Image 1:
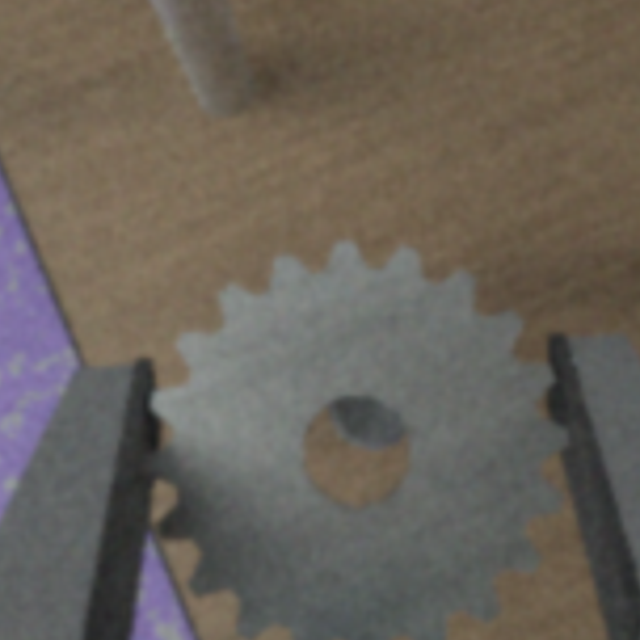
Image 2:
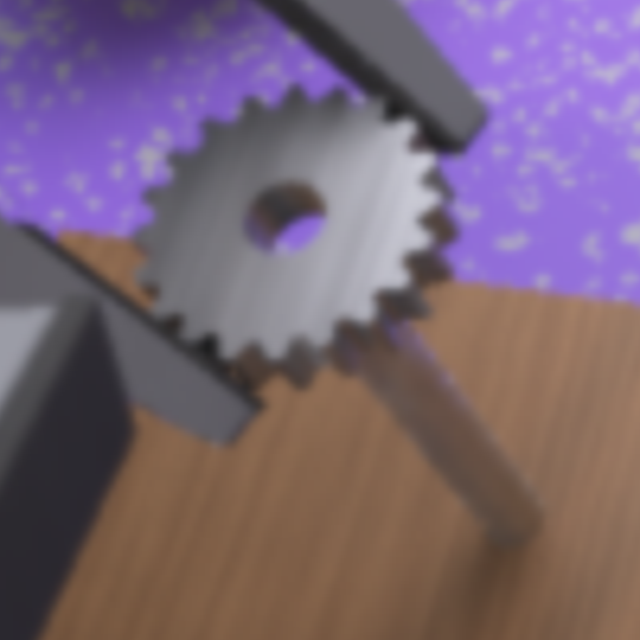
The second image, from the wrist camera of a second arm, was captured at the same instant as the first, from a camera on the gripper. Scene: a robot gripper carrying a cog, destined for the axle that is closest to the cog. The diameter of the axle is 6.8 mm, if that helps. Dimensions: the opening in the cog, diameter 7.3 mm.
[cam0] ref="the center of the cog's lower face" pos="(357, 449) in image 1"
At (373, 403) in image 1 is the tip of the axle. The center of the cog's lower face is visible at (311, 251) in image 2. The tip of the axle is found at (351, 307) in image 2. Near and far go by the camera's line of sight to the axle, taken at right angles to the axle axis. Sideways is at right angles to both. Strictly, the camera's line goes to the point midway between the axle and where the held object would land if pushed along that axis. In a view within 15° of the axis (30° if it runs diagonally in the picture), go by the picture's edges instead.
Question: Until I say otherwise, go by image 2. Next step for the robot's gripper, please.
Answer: Move the cog 4 mm closer to the camera. Then guide it straight on.

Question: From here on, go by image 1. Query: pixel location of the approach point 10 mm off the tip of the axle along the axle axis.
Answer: (375, 400)

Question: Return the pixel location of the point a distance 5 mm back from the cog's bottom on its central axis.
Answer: (357, 450)

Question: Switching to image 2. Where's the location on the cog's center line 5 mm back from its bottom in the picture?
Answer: (292, 227)

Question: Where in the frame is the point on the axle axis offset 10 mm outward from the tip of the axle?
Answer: (314, 260)

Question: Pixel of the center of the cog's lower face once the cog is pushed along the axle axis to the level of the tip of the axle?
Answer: (333, 280)

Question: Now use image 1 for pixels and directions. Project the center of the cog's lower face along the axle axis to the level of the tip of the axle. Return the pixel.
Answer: (357, 448)

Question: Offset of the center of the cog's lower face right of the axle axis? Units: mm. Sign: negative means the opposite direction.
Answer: -1

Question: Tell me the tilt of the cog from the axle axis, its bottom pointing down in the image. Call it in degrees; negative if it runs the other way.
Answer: 0
